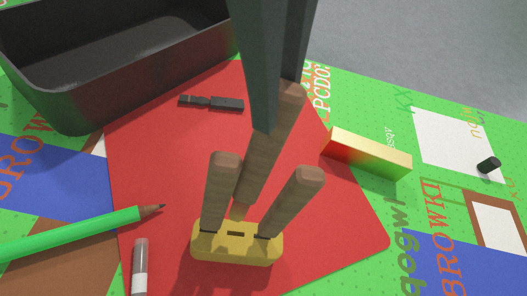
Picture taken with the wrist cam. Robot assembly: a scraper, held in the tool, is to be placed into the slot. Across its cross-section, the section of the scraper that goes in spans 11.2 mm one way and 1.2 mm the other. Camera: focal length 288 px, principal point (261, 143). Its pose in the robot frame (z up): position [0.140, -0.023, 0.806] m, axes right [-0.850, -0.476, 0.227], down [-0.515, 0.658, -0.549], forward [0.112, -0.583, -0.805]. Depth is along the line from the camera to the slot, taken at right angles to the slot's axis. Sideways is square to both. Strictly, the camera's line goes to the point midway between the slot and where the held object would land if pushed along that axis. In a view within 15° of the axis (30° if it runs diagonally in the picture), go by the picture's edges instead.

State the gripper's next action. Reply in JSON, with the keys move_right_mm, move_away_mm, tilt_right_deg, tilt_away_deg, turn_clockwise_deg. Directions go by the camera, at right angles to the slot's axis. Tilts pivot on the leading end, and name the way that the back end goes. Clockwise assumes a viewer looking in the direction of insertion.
{"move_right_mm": 5.0, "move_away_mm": -1.3, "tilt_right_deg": 1, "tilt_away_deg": -3, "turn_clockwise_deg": -10}
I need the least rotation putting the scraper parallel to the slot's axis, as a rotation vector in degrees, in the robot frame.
[-3, -1, 0]
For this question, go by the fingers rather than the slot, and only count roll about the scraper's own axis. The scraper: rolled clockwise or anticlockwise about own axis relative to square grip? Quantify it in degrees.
Anticlockwise, 17°
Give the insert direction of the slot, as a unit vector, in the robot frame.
[0.00, 0.00, -1.00]
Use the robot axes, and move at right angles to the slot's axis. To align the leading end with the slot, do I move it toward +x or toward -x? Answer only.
-x
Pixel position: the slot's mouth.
(235, 233)
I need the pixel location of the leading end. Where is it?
(234, 220)
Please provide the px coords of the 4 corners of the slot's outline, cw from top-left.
(227, 230), (244, 232), (244, 236), (226, 234)
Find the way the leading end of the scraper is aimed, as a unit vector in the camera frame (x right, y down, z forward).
[-0.23, 0.59, 0.78]
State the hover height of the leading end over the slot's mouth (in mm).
19 mm
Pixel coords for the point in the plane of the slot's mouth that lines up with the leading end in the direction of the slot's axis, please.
(230, 229)
